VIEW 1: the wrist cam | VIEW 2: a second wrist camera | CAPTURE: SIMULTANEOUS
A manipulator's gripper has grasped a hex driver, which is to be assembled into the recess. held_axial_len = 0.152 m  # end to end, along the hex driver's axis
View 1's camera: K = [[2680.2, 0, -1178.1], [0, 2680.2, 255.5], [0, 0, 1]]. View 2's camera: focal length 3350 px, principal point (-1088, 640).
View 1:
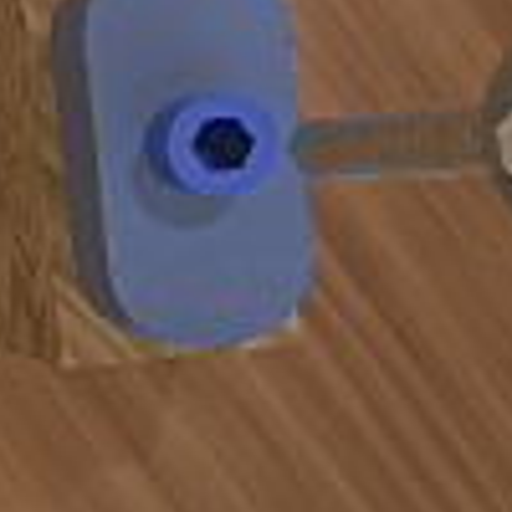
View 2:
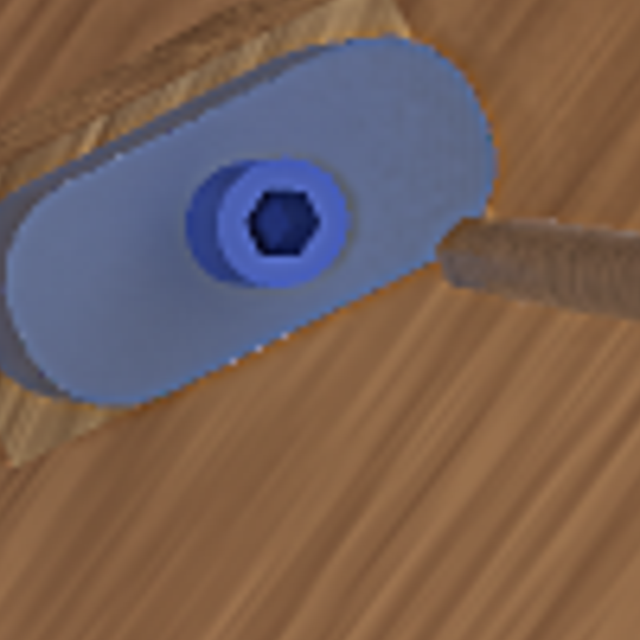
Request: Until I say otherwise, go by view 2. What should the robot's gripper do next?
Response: Tilt the hex driver's back end 3.5° up in the image, pivoting on its tip. Twist it 4.6° counterclockwise, as seen from its back end. Move the hex driver 3 mm up in the image and 1 mm towards the camera. Then slide it straight in.
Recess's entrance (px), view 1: (222, 144)
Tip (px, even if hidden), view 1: (319, 147)
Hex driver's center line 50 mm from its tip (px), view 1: (496, 135)
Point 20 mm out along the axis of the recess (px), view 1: (282, 144)
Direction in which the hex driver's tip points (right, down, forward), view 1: [0.23, -0.02, 0.97]
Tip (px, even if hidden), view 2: (472, 253)
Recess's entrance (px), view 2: (282, 223)
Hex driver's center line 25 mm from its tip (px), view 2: (604, 272)
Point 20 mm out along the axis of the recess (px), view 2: (362, 221)
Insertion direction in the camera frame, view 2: [0.03, -0.11, 0.99]
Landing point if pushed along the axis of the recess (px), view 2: (296, 253)
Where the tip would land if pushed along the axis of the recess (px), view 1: (194, 147)
